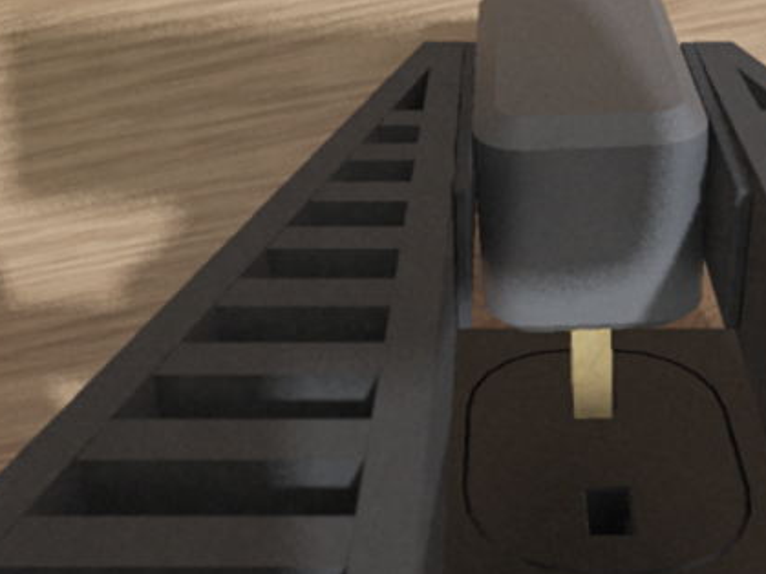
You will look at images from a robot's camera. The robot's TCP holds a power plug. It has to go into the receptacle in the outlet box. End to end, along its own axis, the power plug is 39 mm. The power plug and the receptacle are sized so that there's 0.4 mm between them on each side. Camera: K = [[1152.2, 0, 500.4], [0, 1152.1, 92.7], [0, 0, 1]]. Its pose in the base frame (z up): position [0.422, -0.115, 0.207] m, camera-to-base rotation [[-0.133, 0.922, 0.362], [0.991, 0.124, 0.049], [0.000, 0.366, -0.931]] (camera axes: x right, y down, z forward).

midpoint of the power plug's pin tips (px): (584, 342)
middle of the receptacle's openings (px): (600, 446)
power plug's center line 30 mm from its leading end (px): (579, 114)
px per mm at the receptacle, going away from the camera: 5.3
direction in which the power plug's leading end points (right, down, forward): [0.05, 0.91, 0.41]
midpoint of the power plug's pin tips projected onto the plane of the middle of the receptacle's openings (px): (581, 436)
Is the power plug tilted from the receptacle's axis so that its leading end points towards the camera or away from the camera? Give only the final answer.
away
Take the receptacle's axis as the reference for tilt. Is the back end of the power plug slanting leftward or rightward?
It slants leftward.
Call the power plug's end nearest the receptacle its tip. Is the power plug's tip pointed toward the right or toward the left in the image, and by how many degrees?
Toward the right, 2°
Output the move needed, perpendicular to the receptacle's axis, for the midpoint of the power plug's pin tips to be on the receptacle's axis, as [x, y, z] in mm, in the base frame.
[-0.3, 2.2, 1.9]
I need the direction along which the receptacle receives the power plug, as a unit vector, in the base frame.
[0.99, 0.13, 0.00]
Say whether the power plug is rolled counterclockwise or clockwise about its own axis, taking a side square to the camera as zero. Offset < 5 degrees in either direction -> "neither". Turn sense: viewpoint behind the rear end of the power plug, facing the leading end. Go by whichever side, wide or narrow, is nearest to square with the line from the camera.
neither
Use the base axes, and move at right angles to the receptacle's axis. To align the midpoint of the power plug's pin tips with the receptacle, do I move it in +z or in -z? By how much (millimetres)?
+z, 1.9 mm
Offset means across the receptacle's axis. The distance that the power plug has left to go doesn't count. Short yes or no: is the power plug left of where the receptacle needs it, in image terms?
Yes
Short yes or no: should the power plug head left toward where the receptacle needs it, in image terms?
No
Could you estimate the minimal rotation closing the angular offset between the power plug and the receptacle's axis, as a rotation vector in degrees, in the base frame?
[0, -3, -3]
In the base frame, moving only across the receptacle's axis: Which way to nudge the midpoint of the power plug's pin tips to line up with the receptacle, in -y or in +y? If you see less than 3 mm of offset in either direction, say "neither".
neither
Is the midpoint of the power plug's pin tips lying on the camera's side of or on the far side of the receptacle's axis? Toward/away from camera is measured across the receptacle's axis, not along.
far side
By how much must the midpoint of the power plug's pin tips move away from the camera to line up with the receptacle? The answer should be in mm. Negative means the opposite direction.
-1.7
